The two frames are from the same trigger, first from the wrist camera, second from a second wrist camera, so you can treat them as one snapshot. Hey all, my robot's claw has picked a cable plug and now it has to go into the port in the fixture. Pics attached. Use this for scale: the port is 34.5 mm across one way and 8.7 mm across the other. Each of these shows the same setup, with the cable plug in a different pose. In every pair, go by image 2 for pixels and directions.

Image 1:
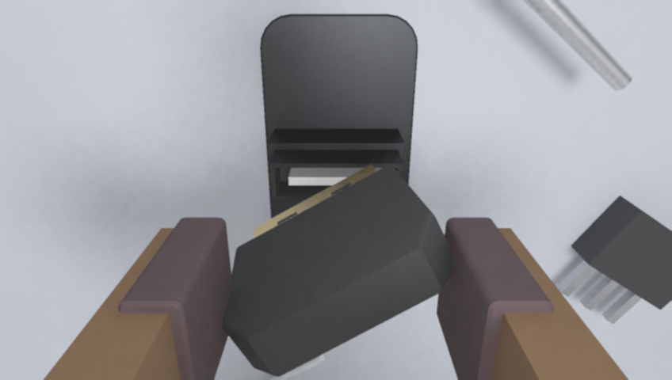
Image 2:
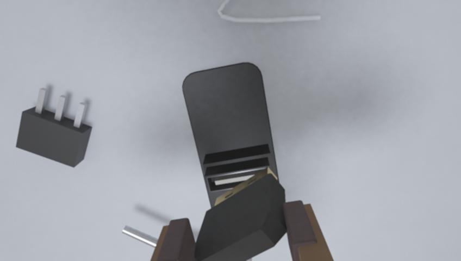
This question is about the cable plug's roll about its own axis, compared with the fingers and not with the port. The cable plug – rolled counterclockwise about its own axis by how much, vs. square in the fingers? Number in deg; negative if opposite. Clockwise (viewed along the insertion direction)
28
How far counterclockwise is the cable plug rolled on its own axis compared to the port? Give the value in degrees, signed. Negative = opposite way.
28
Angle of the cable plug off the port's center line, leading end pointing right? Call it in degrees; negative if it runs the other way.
6
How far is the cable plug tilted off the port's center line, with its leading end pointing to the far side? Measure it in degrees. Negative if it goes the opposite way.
-5
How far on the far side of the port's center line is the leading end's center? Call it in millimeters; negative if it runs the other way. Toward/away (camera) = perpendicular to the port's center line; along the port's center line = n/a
-2.3
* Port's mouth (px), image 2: (238, 179)

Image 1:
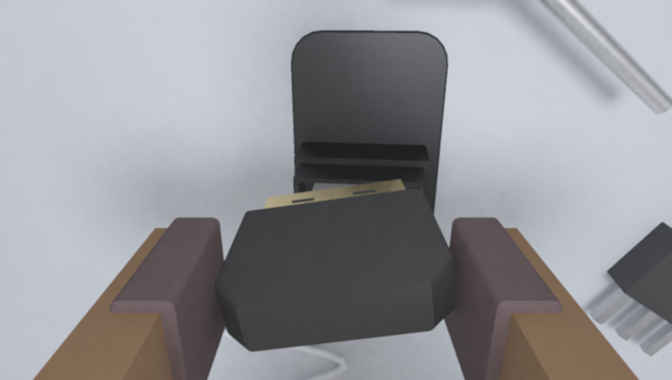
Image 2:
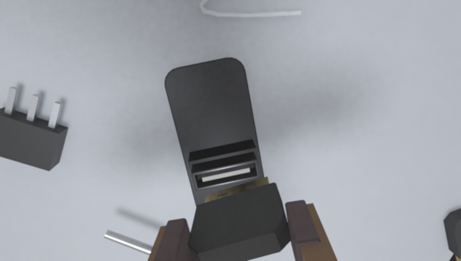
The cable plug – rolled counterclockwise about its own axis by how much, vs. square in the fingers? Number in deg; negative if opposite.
8
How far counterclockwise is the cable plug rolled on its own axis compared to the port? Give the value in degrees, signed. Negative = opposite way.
8
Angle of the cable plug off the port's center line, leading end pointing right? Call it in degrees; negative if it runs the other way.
6
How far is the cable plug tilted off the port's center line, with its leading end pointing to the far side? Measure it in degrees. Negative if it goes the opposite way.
-1
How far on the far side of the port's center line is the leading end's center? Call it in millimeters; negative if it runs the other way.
4.4
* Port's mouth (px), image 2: (226, 175)

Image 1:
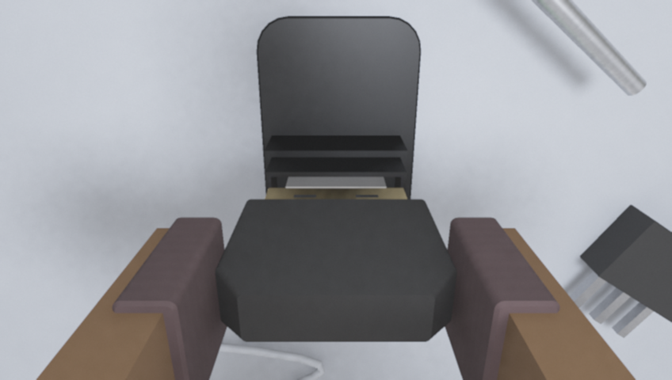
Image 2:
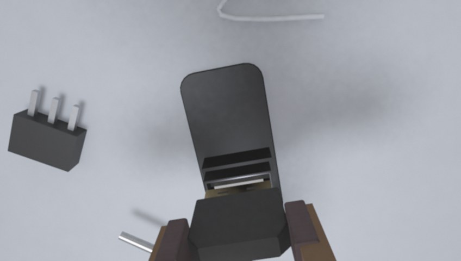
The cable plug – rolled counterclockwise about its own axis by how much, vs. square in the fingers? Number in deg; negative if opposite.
0
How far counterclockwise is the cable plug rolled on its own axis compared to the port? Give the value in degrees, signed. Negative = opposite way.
0
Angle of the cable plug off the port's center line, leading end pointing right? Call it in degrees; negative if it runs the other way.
0
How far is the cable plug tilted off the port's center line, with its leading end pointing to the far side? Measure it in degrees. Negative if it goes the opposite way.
0
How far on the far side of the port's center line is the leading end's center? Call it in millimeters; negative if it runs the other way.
0.0
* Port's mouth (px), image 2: (238, 185)
